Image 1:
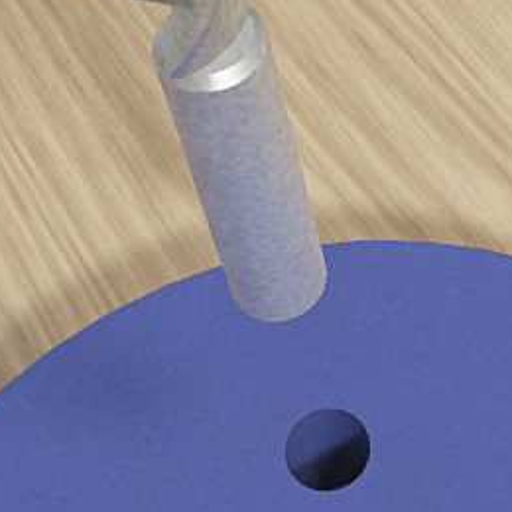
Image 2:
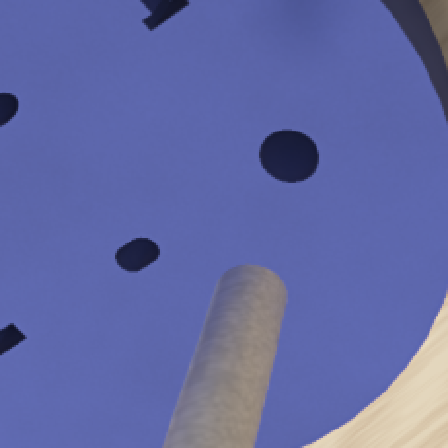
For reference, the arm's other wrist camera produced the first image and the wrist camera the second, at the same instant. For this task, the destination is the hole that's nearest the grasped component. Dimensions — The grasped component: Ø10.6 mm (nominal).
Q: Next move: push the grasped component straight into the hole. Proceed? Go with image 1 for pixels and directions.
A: Yes. It's lined up and straight, so push it straight in.

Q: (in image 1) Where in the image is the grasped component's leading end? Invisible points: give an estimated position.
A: (279, 281)

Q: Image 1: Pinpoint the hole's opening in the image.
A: (327, 449)

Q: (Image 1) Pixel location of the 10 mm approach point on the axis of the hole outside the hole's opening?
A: (317, 414)

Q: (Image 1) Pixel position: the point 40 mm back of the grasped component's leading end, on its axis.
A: (216, 64)

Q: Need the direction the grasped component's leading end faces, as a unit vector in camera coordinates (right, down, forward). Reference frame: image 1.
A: [0.13, 0.67, 0.73]

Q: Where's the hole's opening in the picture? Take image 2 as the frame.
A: (289, 156)

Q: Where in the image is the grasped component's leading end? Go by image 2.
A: (252, 290)

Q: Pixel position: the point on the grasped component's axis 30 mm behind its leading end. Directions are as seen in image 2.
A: (214, 427)

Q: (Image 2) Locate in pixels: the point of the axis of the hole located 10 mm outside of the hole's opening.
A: (282, 182)

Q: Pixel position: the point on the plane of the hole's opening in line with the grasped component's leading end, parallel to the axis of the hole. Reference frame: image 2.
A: (289, 156)

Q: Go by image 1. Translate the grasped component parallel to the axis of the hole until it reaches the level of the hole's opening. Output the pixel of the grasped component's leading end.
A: (327, 449)

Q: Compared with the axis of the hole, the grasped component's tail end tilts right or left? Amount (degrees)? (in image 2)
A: 0°

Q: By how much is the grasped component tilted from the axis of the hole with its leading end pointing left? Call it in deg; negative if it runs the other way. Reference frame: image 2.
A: 0
